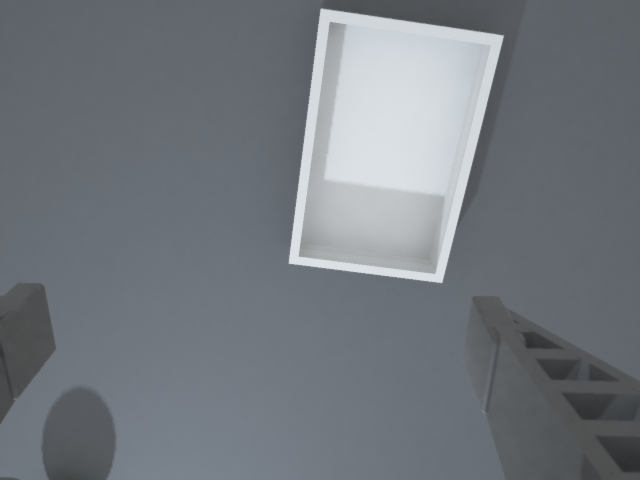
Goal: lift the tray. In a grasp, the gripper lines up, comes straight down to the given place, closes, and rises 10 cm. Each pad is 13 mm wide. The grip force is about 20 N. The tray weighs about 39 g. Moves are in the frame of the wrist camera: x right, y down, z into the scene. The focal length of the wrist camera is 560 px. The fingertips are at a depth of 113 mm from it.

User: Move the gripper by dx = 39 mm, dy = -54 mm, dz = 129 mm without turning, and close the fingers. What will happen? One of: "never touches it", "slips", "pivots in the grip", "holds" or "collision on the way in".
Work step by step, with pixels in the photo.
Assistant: Open fingertips: [284, 151] and [478, 157]
Their height above the table: 9 mm
Way in: clear.
The fingers overlap it by 9 mm from their tips.
Width at the pads: 72 mm
Once gripped, the pads press on it about 5° from head-on.
Weight: about 39 g
Center of mass: [384, 151], 2 mm horizontally from the middle of where it's gripped
The pads can hold that.
Answer: holds

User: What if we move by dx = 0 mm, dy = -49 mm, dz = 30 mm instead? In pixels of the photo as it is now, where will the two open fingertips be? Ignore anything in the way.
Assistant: [107, 107] and [435, 117]

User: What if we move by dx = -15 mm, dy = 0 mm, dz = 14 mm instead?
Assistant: [16, 307] and [386, 317]

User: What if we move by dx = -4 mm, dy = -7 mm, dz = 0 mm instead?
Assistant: [35, 282] and [448, 294]
